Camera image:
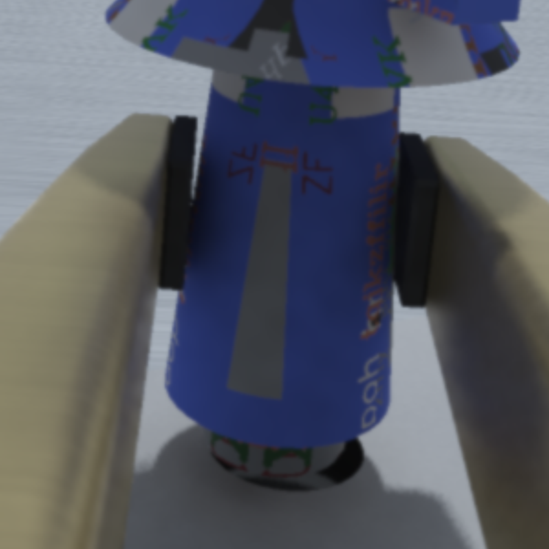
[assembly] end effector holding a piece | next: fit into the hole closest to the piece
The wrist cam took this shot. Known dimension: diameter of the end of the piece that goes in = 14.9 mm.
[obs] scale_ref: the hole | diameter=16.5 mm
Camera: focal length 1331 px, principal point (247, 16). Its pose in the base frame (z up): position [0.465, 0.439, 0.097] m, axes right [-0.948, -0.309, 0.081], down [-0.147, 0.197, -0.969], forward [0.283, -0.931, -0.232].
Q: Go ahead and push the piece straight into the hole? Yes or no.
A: No. Move the piece 1.5 mm right and 2.4 mm away from the camera. Then slide it straight in.
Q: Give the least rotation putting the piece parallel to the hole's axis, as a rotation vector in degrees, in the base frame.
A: [0, 0, 0]
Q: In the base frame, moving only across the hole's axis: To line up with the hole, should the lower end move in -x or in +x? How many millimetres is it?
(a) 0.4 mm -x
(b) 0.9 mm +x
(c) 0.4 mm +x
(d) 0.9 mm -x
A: d
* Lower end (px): (272, 437)
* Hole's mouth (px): (286, 445)
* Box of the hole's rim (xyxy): [208, 404, 364, 491]
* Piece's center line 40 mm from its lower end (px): (308, 64)
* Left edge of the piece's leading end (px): (204, 430)
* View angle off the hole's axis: 59°
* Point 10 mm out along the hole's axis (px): (294, 359)
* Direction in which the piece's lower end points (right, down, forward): [-0.08, 0.97, 0.23]
